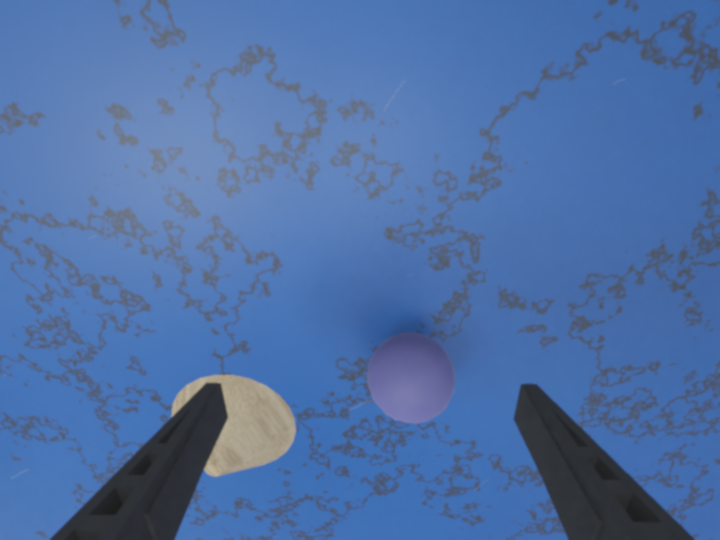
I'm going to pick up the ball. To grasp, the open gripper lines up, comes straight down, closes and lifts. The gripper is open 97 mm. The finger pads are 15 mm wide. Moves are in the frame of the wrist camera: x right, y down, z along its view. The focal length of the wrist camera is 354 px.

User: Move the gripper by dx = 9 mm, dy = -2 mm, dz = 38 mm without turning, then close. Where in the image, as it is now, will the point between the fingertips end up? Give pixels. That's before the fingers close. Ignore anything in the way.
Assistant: [386, 363]

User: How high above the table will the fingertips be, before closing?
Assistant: 21 mm

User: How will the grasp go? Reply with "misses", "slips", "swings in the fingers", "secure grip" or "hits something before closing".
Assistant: secure grip

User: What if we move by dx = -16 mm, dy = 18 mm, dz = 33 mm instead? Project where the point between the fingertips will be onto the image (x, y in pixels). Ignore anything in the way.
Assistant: [330, 415]

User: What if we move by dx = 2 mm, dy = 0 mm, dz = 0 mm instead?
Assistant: [375, 400]
